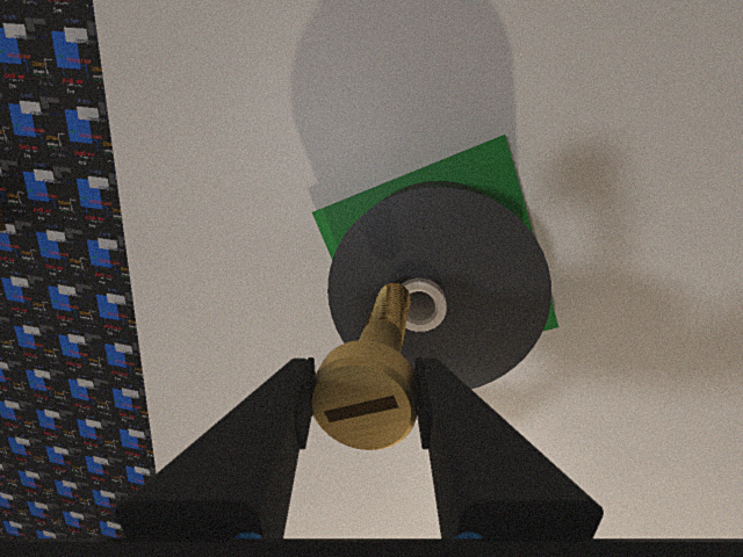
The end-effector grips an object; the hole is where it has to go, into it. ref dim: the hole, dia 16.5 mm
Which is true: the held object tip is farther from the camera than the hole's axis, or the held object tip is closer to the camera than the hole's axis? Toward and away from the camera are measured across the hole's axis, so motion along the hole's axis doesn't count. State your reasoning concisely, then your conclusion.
Tip at [394, 297], hole at [418, 307]
Gap along the axis ≈ 6.9 mm
Pushed straight in, it lands at [396, 292]
Its miss has a component of 10.0 px closer to the camera
Scale that way ≈ 1.83 px/mm
Offset = 10.0 / 1.83 = 5.5 mm
So: closer
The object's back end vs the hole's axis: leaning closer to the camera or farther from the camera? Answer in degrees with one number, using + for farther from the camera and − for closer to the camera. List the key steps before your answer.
If it were straight, the object would be seen about 22° from end-on
It's seen about 22° from end-on
Its back end leans 22 - 22 = 0°
So: 0
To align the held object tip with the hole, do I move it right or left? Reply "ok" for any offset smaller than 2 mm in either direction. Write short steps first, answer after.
Tip at [394, 297], hole at [418, 307]
Gap along the axis ≈ 6.9 mm
Pushed straight in, it lands at [396, 292]
Its miss has a component of 25.3 px left
Scale that way ≈ 1.99 px/mm
Offset = 25.3 / 1.99 = 12.7 mm
So: right
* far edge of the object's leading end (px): [392, 310]
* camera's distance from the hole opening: 18.2 cm
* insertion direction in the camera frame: [0.17, -0.31, 0.93]
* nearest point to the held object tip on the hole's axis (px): [418, 312]
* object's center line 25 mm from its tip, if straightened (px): [388, 318]
